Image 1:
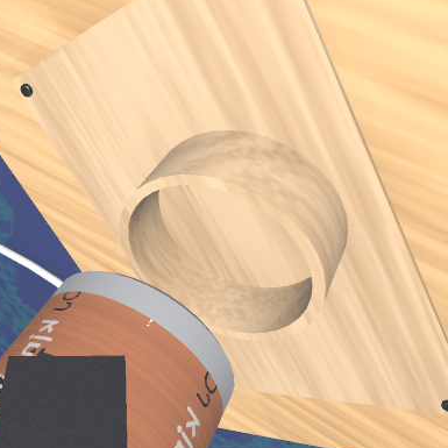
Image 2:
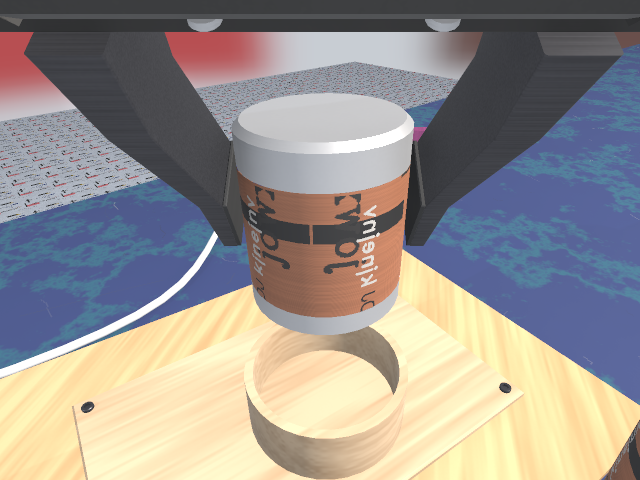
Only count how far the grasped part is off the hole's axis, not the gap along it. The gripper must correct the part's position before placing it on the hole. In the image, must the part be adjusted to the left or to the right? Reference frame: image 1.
To the right
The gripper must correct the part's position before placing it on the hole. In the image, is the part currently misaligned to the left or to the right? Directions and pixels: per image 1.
To the left
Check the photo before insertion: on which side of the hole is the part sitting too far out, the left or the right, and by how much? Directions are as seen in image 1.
The left, 4.7 mm
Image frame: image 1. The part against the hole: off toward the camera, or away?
away
